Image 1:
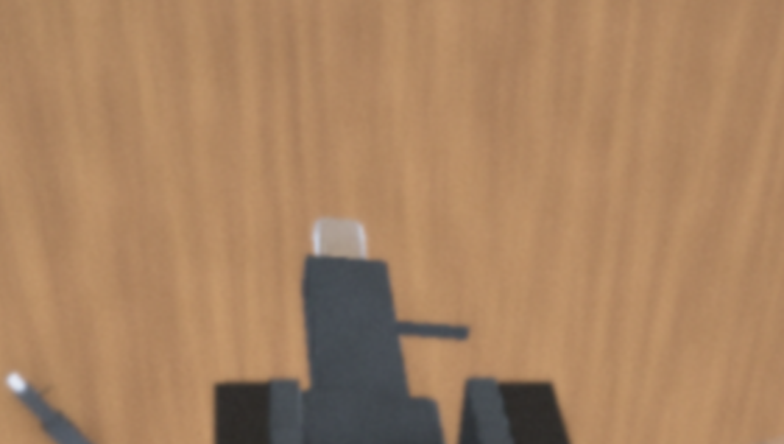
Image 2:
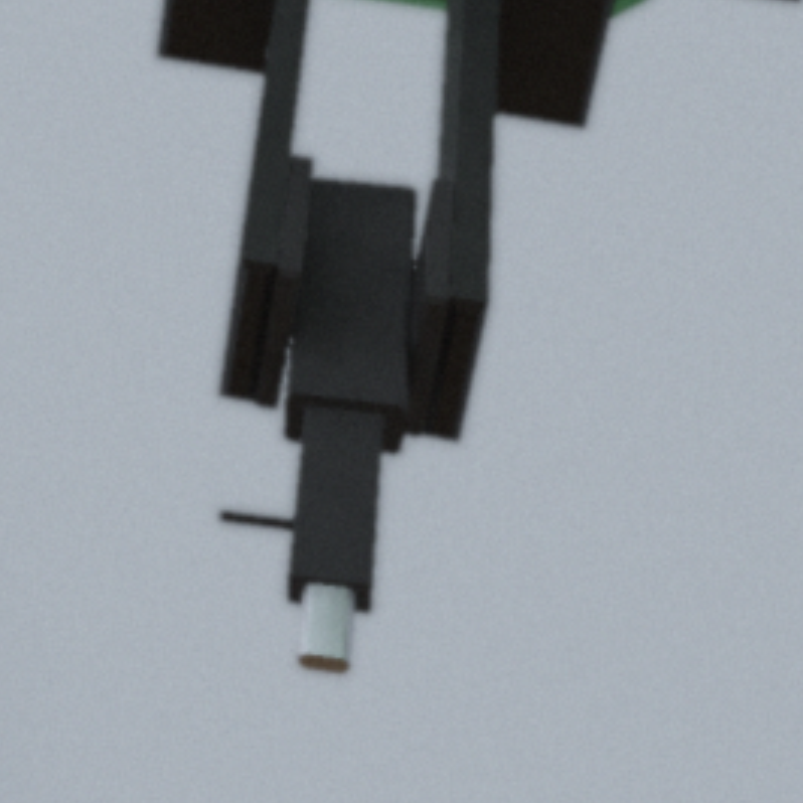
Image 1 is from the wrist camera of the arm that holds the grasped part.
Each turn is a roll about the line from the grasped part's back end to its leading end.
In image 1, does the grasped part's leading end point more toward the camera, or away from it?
Away
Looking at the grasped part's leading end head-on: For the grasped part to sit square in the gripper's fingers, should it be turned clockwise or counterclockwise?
Clockwise
